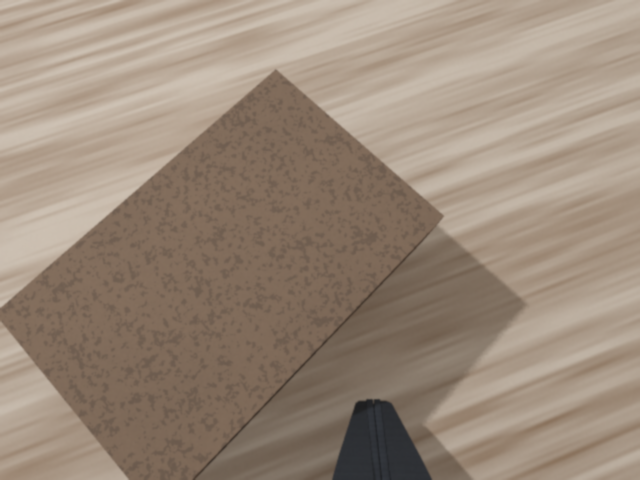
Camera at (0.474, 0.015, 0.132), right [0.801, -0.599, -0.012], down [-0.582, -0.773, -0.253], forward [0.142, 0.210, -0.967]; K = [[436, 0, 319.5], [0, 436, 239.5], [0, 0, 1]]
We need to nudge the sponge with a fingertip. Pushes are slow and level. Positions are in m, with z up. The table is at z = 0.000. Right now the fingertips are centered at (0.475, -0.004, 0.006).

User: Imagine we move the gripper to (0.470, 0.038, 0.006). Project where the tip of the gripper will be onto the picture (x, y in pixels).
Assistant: (266, 298)

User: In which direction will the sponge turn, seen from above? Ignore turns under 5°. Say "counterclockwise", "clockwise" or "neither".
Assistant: neither

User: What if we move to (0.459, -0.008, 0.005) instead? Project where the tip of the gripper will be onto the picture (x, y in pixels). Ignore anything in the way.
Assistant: (329, 461)
